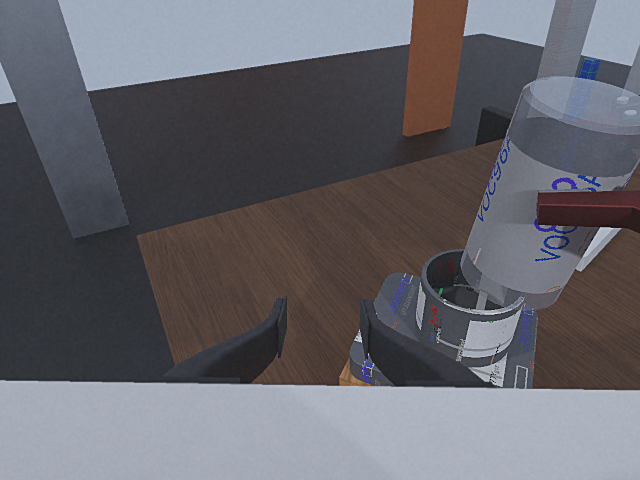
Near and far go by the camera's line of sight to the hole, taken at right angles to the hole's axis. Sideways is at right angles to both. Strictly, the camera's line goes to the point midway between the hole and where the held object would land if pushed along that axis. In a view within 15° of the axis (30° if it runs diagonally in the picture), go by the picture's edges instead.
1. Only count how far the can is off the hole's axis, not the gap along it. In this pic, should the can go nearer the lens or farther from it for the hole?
Farther
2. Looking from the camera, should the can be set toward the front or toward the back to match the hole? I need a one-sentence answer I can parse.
It should be set toward the back.
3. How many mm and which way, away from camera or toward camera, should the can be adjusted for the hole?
9 mm away from the camera.
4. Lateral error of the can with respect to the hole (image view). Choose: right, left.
Right
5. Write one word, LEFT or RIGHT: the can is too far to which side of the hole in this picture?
RIGHT
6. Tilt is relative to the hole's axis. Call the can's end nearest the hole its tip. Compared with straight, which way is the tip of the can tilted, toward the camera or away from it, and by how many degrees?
Away from the camera, 3°
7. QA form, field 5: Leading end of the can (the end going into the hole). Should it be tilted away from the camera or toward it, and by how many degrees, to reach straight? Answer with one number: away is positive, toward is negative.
-3°
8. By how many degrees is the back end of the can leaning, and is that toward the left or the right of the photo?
7°, toward the right.
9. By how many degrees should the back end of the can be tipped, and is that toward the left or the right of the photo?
7°, toward the left.
